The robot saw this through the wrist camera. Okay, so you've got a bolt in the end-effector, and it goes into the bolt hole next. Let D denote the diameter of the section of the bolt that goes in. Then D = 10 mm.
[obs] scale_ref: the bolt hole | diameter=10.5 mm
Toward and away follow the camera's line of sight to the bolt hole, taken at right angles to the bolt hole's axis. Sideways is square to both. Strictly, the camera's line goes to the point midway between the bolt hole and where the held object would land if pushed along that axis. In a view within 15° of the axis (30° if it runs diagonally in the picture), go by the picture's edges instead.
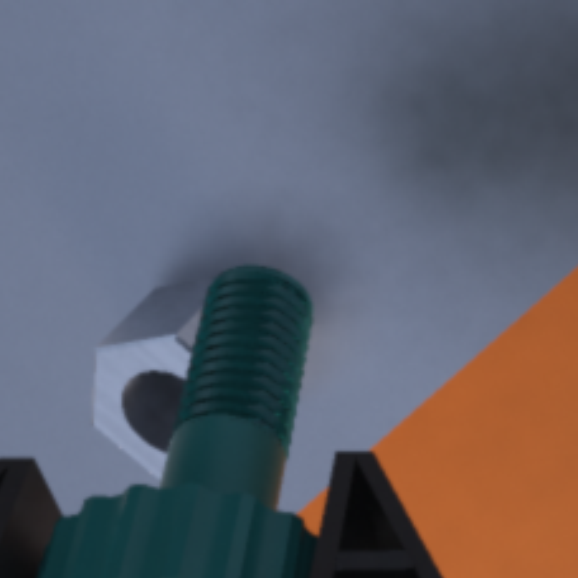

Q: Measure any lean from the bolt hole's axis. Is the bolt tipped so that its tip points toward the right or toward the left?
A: Its tip points toward the left.
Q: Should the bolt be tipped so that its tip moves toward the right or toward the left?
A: Its tip should move toward the right.
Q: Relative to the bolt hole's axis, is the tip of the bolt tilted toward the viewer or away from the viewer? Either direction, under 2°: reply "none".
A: toward
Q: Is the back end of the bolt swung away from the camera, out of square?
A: Yes
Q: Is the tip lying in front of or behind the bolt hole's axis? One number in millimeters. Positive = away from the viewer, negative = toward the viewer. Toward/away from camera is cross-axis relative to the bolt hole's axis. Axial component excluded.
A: -24.1
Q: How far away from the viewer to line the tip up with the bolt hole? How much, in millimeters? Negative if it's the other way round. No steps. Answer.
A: 24.1
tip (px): (261, 301)
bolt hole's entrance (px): (168, 413)
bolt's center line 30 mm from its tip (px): (205, 559)
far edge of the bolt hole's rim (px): (144, 441)
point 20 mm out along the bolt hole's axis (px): (73, 523)
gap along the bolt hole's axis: 6.3 mm
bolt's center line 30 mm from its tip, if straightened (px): (106, 478)
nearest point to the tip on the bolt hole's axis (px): (140, 446)
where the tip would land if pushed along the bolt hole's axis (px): (287, 270)
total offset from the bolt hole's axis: 24.1 mm
